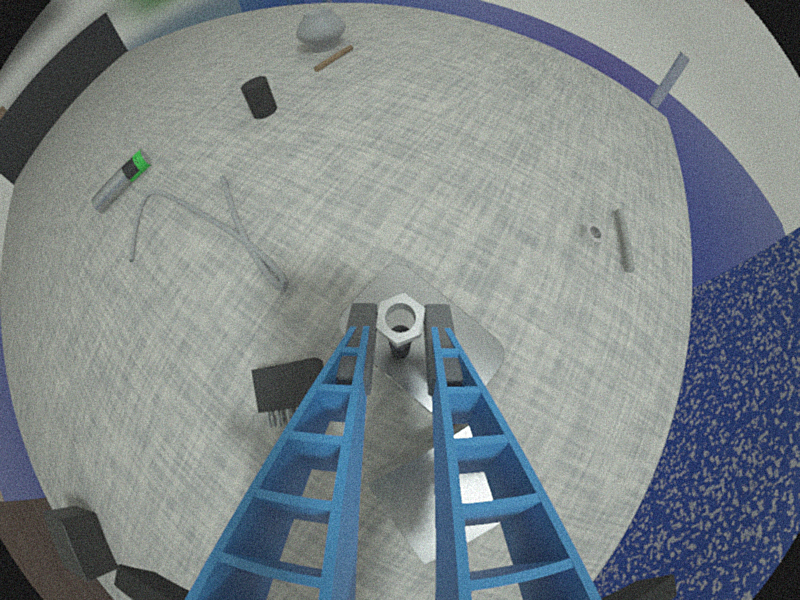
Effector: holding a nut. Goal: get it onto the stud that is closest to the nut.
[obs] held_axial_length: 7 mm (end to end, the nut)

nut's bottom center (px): (400, 323)
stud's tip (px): (400, 336)
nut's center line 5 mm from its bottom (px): (400, 319)
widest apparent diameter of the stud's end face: 24 px
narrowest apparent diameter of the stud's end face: 24 px
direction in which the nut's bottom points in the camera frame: [0.01, 0.29, 0.96]
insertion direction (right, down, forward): [0.01, 0.29, 0.96]
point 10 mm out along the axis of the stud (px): (400, 330)
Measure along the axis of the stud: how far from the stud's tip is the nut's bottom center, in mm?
Can't tell exactly when looking along the axis: roughly 0 to 7 mm. A side view would settle it.
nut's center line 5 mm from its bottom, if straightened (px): (400, 319)
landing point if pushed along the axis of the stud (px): (400, 326)
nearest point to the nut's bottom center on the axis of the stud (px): (400, 333)
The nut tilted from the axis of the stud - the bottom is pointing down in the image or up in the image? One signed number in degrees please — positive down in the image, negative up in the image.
0
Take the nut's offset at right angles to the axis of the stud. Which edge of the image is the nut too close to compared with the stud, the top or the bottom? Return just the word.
top
